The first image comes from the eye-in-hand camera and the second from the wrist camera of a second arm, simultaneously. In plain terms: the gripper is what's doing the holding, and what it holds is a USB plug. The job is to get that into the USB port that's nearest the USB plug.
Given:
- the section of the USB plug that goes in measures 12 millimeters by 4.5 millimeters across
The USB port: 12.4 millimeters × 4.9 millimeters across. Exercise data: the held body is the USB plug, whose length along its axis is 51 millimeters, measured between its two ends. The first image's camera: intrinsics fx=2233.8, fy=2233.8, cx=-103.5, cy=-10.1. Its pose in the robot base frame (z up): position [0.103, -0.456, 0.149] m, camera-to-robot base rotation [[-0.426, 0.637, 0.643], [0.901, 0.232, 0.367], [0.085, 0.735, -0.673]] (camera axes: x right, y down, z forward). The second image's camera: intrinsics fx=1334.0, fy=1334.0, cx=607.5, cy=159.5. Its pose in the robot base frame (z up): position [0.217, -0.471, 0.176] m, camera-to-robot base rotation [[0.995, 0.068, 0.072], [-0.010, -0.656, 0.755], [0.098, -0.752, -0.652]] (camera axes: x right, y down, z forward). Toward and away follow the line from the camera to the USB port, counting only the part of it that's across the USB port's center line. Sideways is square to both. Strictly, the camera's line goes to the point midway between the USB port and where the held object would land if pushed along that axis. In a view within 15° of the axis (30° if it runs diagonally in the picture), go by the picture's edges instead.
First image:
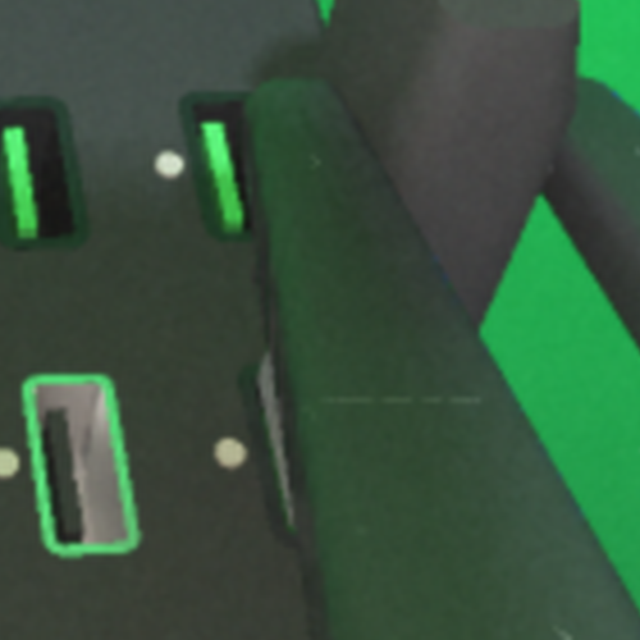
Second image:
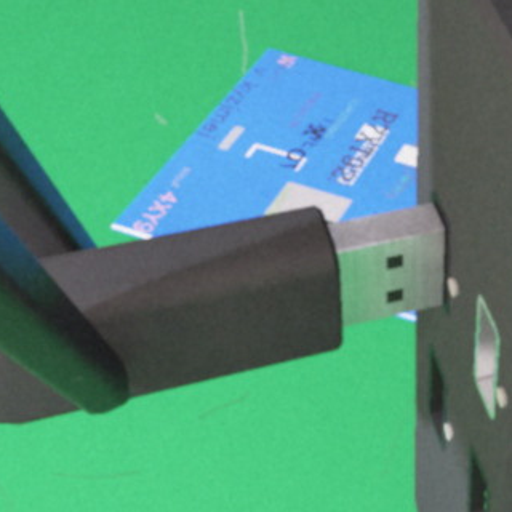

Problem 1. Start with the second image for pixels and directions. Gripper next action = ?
It's lined up and straight, so push it straight in.
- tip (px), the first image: (304, 450)
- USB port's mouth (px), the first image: (304, 451)
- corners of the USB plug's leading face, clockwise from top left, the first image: (256, 377), (318, 374), (356, 526), (290, 530)
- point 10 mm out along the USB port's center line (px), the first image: (333, 371)
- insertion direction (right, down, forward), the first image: [-0.06, 0.68, 0.73]
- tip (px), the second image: (439, 254)
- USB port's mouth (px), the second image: (440, 253)
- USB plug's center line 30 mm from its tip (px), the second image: (158, 314)
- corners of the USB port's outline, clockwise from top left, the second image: (434, 198), (448, 228), (446, 307), (433, 277)
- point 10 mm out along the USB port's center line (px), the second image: (351, 273)
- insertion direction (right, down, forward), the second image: [0.92, -0.18, 0.35]
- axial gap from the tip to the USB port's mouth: 0.02 cm
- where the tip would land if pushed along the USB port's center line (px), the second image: (440, 253)
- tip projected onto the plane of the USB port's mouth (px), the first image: (304, 451)
